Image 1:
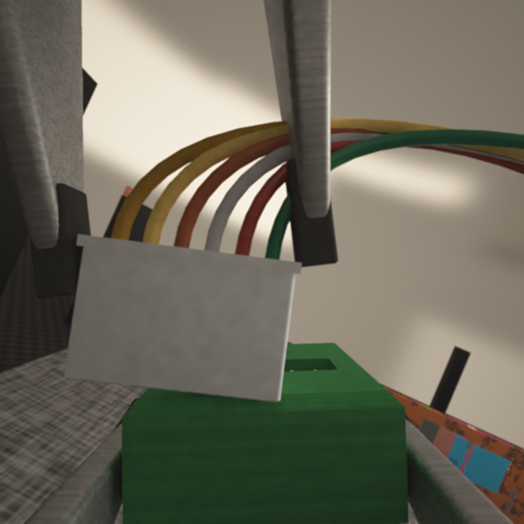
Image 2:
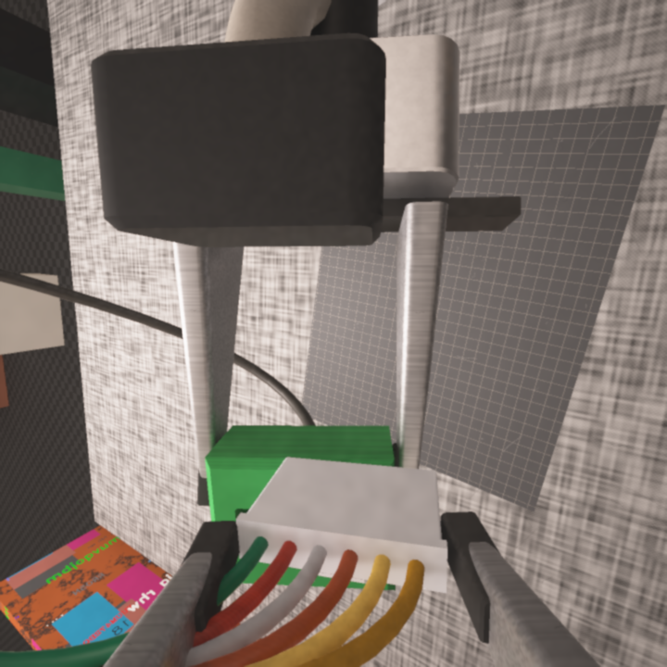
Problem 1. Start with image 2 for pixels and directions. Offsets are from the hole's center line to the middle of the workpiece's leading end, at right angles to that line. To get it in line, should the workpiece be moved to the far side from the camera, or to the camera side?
To the far side from the camera, 18.5 mm.

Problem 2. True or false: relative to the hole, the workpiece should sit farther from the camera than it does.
True

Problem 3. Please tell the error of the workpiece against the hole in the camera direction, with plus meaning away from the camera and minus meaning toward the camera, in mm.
-18.5 mm

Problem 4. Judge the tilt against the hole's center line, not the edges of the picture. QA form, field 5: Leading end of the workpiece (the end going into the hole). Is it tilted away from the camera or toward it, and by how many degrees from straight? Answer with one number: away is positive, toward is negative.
-2°

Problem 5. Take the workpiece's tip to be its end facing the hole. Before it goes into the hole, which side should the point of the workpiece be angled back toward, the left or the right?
It should be angled back toward the left.

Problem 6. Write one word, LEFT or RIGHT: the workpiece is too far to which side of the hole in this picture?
RIGHT
